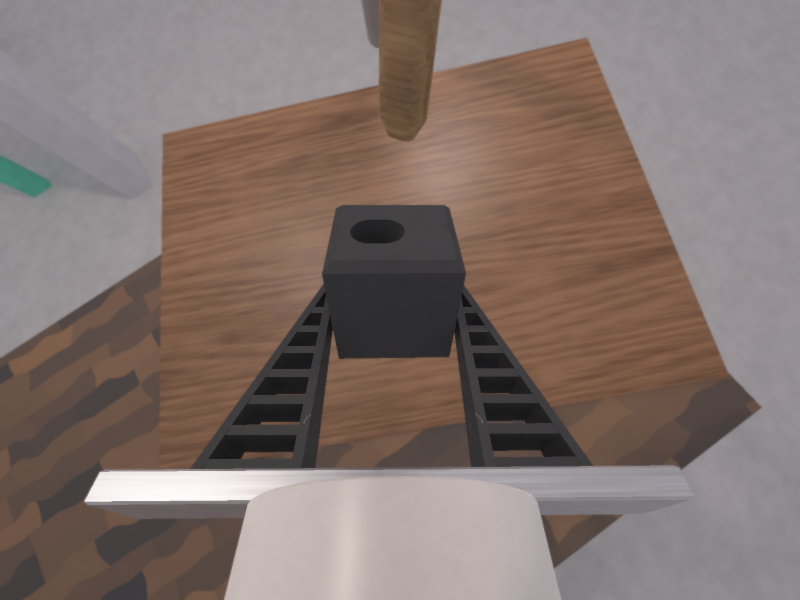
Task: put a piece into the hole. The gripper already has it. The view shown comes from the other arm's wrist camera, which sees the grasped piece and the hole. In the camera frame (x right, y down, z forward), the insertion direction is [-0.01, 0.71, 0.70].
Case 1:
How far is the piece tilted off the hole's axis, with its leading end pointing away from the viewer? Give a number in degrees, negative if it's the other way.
8
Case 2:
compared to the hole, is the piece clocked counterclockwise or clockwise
clockwise
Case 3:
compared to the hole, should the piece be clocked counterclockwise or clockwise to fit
counterclockwise
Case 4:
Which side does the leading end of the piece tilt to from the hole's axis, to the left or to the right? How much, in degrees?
3° left
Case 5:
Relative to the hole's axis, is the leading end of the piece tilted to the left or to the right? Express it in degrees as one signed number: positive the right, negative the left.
-3
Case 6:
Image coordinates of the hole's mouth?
[377, 230]
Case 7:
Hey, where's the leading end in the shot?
[401, 135]
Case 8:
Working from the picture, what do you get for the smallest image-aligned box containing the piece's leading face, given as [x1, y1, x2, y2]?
[387, 128, 415, 141]
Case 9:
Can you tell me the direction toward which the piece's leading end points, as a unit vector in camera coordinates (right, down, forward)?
[-0.06, 0.61, 0.79]
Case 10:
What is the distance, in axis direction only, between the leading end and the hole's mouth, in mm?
23.8
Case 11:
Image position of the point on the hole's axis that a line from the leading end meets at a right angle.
[373, 135]
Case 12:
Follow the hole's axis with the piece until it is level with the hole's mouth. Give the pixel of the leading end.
[399, 230]
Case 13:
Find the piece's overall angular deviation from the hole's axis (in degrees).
8
